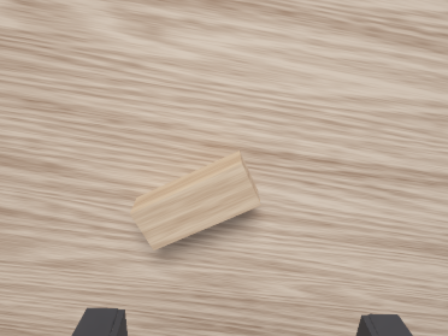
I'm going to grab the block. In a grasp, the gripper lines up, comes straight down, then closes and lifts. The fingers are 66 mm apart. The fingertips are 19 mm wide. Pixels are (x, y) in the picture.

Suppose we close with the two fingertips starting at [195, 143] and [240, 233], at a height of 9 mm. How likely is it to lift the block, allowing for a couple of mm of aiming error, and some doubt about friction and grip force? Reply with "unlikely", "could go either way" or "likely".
likely
